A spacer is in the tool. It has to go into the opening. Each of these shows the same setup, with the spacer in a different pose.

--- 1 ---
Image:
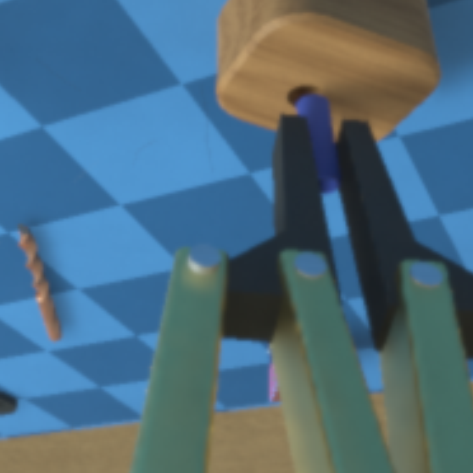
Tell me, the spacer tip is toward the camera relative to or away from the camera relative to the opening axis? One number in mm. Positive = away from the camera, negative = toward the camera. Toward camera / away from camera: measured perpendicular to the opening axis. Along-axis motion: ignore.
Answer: 0.4

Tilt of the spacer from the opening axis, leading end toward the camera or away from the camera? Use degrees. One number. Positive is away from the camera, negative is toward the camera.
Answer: -0.9

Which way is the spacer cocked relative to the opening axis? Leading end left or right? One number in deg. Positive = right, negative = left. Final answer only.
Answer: -2.8
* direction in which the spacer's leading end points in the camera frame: [0.01, -0.79, 0.62]

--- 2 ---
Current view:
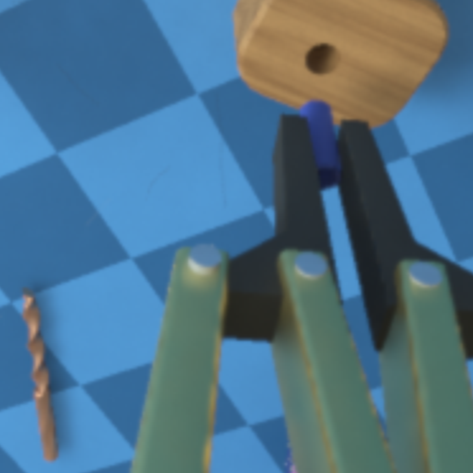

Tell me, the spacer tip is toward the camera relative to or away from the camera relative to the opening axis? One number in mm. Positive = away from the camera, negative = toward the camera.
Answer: 4.3

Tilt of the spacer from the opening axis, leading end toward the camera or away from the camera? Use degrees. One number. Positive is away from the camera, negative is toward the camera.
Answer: -4.8

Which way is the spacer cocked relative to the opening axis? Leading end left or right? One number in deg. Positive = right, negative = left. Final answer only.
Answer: 3.6
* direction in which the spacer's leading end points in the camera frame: [0.07, -0.62, 0.78]

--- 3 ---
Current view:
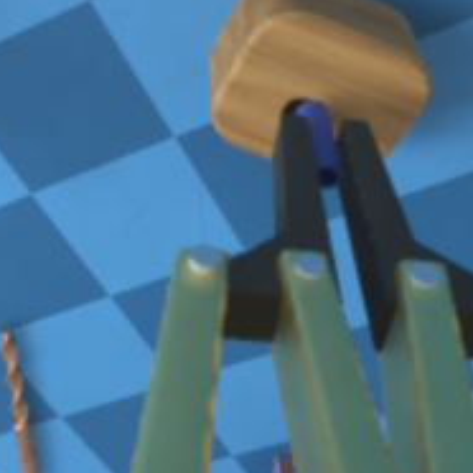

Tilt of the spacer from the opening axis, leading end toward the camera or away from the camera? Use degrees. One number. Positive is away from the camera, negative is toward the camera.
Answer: -3.6

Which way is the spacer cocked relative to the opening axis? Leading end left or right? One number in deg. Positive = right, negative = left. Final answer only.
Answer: -0.2
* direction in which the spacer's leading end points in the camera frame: [0.02, -0.62, 0.79]

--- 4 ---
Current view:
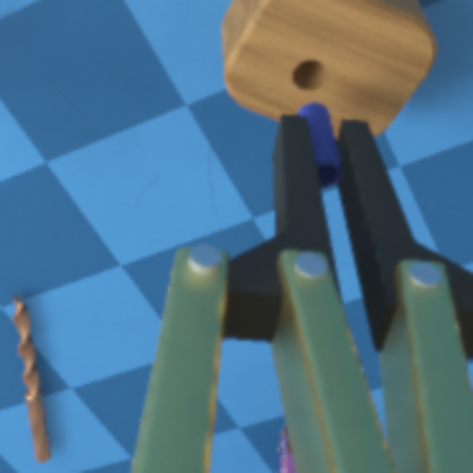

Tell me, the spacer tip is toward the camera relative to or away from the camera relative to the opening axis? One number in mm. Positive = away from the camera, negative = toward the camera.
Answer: 3.3

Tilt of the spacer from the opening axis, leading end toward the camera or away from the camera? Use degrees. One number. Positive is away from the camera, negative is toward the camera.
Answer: 0.0

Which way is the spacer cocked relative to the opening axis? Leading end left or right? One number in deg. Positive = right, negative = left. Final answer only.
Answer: 0.0
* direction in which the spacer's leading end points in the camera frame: [0.04, -0.56, 0.83]
